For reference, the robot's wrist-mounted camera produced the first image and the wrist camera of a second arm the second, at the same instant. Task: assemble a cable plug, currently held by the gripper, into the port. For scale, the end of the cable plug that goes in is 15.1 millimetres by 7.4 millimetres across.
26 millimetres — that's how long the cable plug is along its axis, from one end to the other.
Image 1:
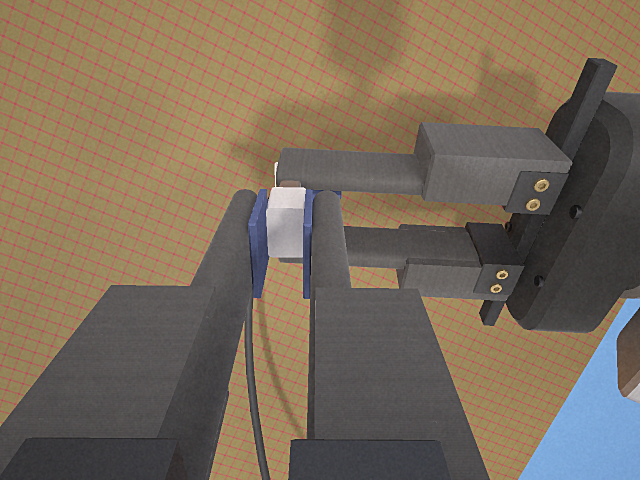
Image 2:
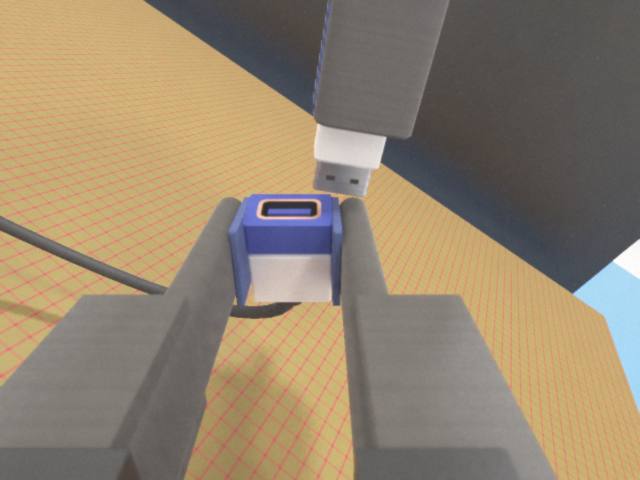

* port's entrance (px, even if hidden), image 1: (299, 224)
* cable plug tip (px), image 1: (290, 200)
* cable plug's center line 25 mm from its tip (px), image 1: (286, 231)
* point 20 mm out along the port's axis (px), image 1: (305, 257)
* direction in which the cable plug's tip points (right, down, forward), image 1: [-0.01, -0.48, 0.88]
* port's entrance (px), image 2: (289, 208)
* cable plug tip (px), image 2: (338, 188)
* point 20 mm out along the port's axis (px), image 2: (285, 142)
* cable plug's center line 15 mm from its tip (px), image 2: (349, 137)
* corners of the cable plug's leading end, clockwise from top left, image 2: (312, 180), (362, 187), (365, 198), (312, 190)
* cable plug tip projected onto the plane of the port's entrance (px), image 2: (338, 201)
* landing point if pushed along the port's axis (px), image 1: (289, 194)

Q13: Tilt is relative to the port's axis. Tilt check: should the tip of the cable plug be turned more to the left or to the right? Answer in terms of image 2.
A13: right

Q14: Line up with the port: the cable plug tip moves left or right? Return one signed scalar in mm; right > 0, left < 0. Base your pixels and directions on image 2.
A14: -14.1

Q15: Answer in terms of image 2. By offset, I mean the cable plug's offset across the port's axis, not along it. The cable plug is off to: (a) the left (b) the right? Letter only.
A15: b

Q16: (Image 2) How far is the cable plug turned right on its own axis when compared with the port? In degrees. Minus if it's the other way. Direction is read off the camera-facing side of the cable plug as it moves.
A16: 0.5

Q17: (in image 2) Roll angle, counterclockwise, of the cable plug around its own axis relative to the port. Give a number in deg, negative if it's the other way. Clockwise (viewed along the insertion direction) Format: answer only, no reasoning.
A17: 0.5

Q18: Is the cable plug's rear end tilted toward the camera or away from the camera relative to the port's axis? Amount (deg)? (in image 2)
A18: away, 7.8 degrees

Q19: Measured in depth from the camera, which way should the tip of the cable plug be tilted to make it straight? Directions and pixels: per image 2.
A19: Away from the camera

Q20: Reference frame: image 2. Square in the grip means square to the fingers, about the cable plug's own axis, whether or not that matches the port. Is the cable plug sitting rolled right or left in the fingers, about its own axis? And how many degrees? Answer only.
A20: 0.0 degrees

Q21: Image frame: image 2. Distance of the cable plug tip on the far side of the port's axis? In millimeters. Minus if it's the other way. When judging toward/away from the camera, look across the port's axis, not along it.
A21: 3.6

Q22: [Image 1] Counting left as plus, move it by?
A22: -2.0 mm

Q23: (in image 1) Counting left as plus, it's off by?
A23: 2.0 mm

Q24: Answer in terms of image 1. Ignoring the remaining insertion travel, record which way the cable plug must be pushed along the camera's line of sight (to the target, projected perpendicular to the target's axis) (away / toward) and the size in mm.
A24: Away, 14.5 mm

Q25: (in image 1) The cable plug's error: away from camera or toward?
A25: Toward the camera.
